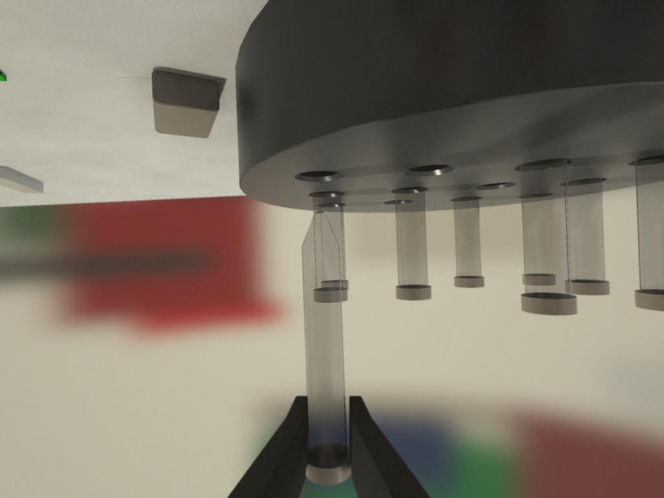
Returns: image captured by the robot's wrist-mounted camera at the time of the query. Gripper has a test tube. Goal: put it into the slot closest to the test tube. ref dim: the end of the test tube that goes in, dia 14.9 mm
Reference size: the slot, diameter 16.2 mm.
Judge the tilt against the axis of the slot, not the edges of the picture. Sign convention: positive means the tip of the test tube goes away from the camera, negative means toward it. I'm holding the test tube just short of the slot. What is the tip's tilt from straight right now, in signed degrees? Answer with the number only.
2

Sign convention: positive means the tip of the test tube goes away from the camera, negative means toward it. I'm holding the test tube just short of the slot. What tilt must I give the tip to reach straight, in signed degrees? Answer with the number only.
-2

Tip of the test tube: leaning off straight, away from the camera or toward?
Away
